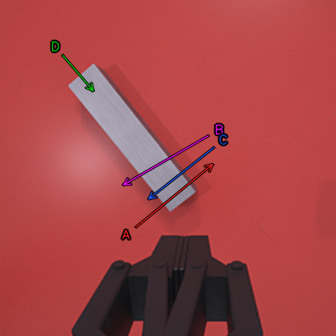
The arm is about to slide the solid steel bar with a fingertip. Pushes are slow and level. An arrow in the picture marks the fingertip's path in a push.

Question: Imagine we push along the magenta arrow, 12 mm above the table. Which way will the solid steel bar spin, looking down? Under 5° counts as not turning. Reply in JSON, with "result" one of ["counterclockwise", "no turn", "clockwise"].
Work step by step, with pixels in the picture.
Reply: The push goes from [208, 135] to [123, 184].
In the picture, it goes mostly left.
The center of mass is at [136, 139].
The push's line passes below the center of mass.
Pushing left, below the center of mass, turns it clockwise.
Answer: {"result": "clockwise"}
